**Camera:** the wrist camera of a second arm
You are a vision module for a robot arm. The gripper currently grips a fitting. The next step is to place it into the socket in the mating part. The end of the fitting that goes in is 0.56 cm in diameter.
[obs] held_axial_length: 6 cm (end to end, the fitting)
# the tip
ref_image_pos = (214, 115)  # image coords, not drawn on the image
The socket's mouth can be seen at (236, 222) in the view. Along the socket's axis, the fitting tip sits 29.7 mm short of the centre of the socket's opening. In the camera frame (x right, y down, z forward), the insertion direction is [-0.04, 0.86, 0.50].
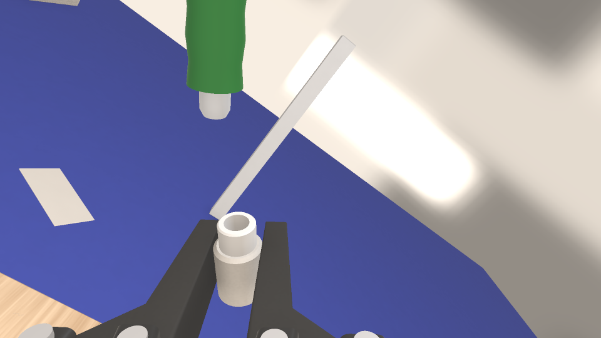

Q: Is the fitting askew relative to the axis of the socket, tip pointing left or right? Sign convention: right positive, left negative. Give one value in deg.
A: -5
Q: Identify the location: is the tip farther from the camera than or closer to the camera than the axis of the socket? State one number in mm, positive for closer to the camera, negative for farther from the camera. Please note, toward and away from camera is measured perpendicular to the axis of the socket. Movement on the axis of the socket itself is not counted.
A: +4
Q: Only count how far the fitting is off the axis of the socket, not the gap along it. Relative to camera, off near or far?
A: Near
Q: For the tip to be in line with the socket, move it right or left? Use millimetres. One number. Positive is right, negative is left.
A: +3
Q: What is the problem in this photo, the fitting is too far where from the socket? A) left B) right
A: A
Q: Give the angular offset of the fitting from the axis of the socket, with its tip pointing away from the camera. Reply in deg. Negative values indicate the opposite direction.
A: 0
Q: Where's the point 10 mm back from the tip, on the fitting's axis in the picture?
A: (215, 61)
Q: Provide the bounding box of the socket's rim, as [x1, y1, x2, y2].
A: [223, 214, 249, 230]
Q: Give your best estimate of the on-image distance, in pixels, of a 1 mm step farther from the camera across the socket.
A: 2.6
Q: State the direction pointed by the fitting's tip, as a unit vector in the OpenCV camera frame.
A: [-0.13, 0.87, 0.48]
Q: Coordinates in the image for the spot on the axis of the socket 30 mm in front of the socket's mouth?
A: (229, 105)
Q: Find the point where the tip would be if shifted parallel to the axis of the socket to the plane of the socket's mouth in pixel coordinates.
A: (225, 235)
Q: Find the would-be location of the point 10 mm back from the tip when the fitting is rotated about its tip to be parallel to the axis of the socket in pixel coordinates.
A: (210, 61)
